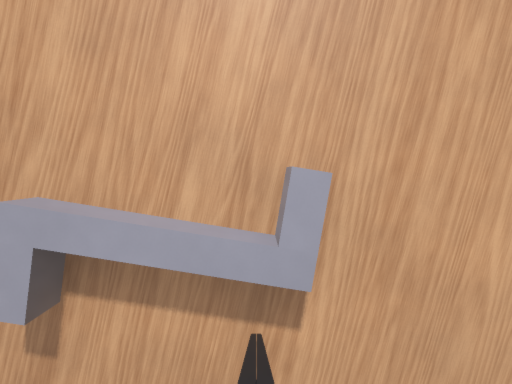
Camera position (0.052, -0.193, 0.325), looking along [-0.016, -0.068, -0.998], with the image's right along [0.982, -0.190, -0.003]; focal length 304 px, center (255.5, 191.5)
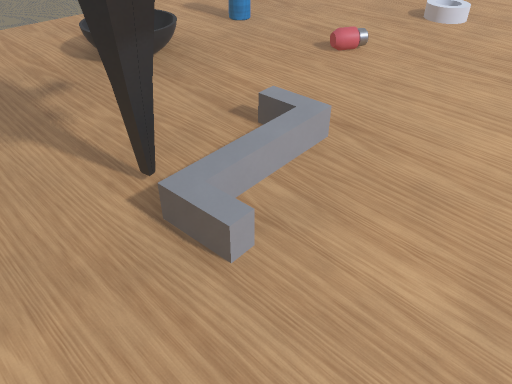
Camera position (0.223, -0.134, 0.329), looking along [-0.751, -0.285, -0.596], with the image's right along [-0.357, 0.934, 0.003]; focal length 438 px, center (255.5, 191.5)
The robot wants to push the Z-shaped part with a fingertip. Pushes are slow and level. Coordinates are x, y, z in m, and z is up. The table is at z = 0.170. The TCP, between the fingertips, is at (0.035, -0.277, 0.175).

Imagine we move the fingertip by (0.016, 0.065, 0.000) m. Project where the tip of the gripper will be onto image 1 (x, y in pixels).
(262, 209)

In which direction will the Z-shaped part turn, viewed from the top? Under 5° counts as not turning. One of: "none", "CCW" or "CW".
CCW

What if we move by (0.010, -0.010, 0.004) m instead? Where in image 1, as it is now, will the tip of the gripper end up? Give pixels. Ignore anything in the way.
(279, 358)
